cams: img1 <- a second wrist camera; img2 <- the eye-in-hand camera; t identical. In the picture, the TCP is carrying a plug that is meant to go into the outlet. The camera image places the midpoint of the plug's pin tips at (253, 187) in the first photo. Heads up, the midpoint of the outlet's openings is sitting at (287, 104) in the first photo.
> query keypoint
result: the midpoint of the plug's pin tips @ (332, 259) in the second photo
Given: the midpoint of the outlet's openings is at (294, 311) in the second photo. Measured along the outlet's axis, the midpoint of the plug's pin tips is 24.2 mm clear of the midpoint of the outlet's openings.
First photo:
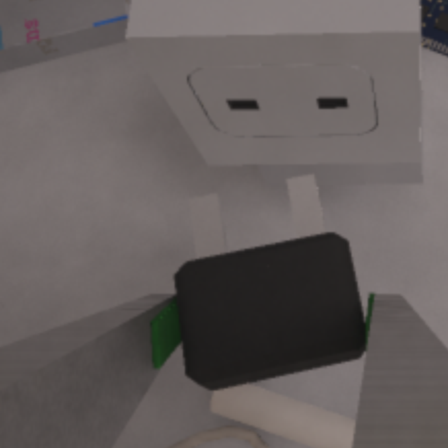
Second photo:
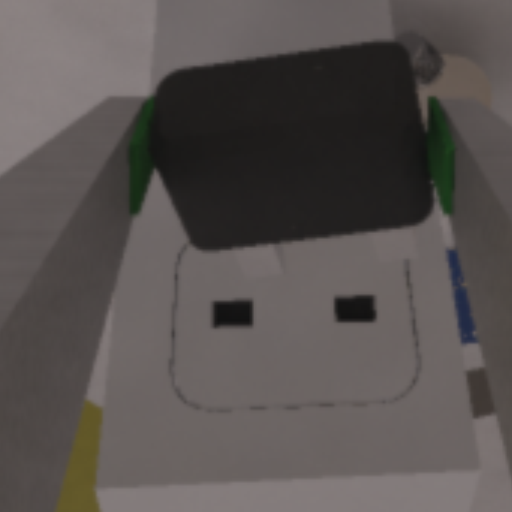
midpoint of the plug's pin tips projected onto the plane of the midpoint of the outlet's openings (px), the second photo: (327, 334)
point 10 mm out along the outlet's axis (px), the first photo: (285, 140)

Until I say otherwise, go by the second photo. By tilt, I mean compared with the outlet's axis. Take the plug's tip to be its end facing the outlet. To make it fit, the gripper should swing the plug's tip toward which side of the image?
Left

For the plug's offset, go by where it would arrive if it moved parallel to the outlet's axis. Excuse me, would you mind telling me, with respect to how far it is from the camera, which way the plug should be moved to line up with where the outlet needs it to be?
Farther from the camera

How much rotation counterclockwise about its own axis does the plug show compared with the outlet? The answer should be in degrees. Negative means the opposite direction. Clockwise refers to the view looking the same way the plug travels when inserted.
-2

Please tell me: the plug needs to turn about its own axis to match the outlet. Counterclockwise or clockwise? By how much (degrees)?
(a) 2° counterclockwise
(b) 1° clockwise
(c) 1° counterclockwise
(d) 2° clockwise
a
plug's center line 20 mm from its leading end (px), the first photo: (266, 271)
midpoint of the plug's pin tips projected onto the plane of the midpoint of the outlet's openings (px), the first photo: (260, 94)
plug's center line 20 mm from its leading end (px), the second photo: (307, 184)

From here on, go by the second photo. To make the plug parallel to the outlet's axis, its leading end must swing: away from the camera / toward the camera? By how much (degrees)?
1° away
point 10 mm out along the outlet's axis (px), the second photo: (294, 281)
